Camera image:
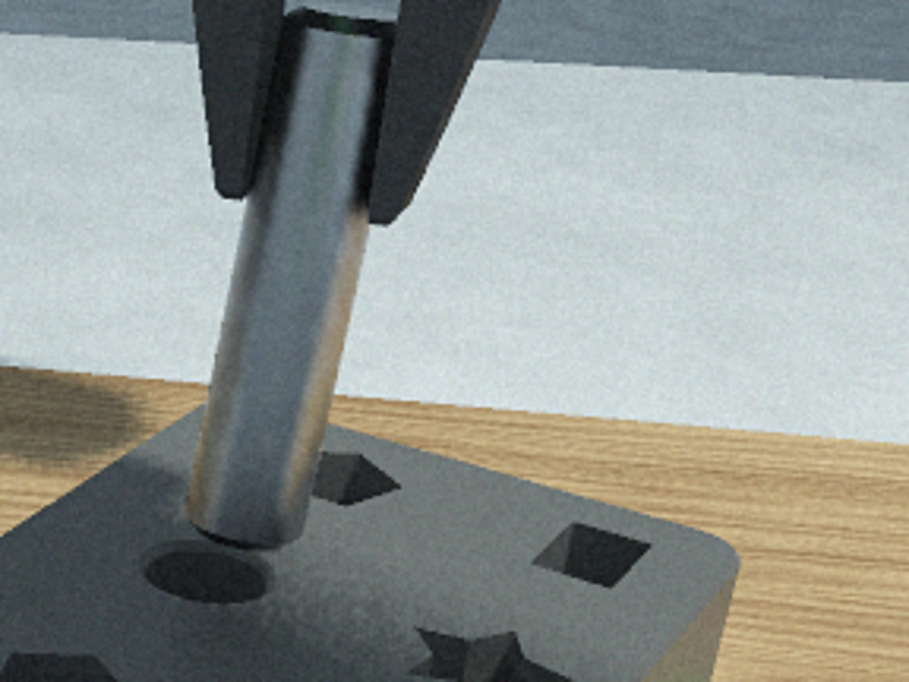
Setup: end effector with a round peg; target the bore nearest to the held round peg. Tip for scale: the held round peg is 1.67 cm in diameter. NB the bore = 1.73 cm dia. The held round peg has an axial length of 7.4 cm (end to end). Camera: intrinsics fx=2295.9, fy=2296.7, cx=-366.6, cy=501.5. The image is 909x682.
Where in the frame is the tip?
(240, 534)

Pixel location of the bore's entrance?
(207, 570)

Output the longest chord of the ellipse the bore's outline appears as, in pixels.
123 px

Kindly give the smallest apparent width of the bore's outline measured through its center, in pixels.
54 px

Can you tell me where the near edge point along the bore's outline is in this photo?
(202, 598)

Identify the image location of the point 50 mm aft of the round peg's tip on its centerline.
(312, 192)

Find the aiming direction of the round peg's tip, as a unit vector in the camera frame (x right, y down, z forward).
[-0.10, 0.93, 0.36]

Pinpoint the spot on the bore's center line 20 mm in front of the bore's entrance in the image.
(224, 445)

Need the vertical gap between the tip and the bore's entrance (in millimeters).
6.7 mm

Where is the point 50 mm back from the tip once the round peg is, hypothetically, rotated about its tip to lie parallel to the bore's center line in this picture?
(287, 199)

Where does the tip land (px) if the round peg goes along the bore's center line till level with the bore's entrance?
(234, 575)

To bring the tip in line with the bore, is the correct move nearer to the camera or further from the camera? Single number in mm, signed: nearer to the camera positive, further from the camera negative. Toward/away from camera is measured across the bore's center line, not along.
-0.2

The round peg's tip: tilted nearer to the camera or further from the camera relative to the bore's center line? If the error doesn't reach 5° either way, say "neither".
nearer

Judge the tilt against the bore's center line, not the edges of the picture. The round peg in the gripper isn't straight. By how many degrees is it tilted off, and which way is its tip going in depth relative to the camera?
6.3°, tip toward the camera
